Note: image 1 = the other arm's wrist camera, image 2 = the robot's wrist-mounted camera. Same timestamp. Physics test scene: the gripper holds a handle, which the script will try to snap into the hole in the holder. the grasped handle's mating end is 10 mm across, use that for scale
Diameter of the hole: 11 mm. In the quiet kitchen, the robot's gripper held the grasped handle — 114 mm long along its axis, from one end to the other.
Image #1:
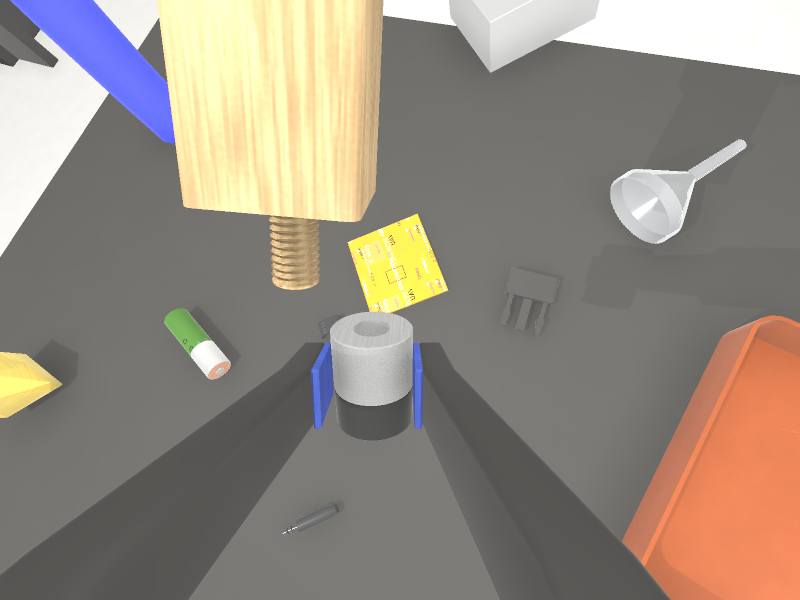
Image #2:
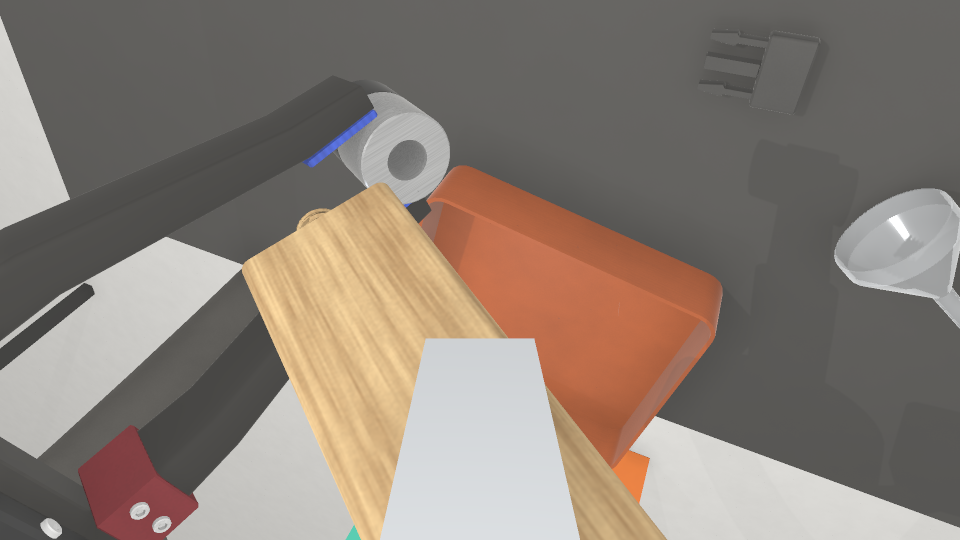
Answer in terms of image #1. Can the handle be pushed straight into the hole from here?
Not yet. Tilt the handle's tail end 4° left and 3° farther from the camera, pivoting on its leading end. Shift the handle 0.0178 m right and 0.0256 m farther from the camera. Then guide it straight in.
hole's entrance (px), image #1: (371, 328)
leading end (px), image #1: (296, 281)
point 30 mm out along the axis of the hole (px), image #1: (368, 228)
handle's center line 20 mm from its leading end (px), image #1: (293, 186)
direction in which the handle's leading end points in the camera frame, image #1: [-0.08, 0.90, 0.43]
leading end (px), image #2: (318, 227)
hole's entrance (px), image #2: (407, 160)
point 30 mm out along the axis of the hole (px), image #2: (461, 207)
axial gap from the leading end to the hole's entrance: 0.0253 m
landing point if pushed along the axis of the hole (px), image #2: (286, 182)
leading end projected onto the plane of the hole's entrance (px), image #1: (307, 381)
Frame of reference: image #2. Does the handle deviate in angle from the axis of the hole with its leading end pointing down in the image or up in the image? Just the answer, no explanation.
up
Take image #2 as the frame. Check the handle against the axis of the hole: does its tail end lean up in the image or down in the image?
down
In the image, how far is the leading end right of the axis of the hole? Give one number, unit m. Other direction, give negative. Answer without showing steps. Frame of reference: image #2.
-0.0312
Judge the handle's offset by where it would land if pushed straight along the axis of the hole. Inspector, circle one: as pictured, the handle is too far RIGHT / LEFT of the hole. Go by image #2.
Left
